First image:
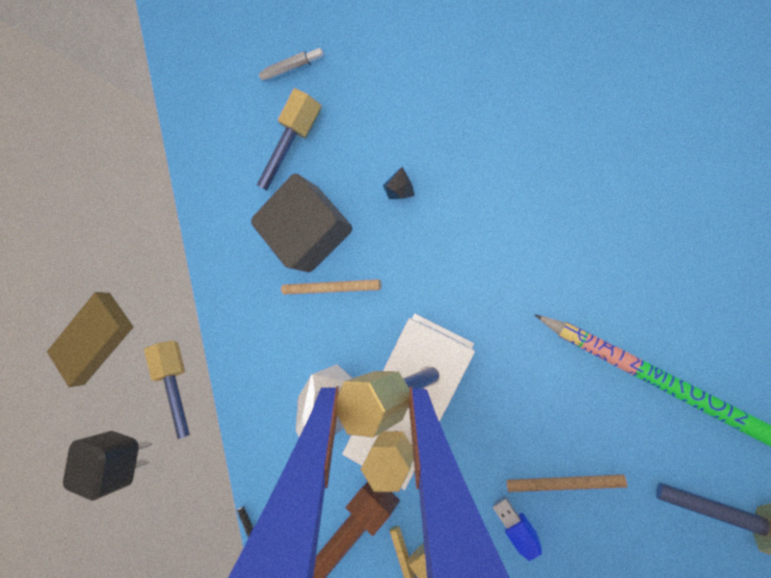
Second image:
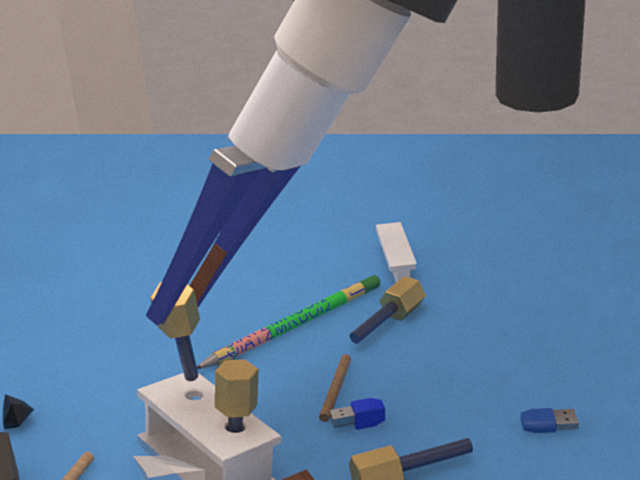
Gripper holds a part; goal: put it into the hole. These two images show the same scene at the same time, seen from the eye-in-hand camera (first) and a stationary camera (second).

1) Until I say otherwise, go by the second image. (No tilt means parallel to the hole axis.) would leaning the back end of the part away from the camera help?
yes
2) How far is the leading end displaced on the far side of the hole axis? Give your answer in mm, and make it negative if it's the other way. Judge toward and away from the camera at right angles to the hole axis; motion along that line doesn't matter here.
+3.3
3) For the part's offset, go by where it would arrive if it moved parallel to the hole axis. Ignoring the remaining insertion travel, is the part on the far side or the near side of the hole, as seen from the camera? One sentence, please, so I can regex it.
It is on the far side.
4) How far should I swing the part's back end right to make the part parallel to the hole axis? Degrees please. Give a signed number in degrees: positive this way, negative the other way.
+9
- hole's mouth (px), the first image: x=429, y=377
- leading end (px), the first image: x=432, y=374
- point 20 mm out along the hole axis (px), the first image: x=425, y=386
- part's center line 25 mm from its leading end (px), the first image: x=407, y=386
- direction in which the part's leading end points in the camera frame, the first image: [0.50, -0.02, 0.86]
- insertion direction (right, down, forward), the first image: [0.17, 0.00, 0.99]
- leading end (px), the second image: x=191, y=375
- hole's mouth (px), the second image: x=194, y=394
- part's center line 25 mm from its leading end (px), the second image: x=184, y=344
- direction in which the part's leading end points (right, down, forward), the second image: [0.07, 0.73, 0.68]
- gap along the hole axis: 9.4 mm
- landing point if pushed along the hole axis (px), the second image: x=191, y=391
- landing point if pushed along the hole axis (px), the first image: x=433, y=371
